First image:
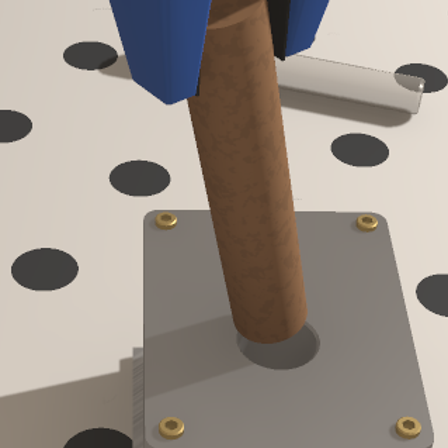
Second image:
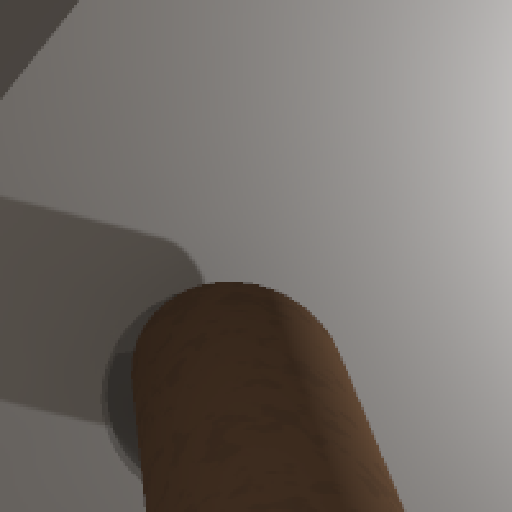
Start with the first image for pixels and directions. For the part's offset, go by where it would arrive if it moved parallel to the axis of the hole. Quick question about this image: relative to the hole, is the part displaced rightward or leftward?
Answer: It's displaced leftward.
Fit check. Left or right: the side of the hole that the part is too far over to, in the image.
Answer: Left
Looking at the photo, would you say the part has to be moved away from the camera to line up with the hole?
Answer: No
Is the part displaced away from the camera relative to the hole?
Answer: Yes
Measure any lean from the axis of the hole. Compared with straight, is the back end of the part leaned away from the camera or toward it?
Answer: Toward the camera
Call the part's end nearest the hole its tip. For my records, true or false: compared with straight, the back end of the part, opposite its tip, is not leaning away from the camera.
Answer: True
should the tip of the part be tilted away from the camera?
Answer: no
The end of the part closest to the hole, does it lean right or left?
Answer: It leans right.
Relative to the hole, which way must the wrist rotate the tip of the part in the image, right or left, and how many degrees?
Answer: Left, 10 degrees
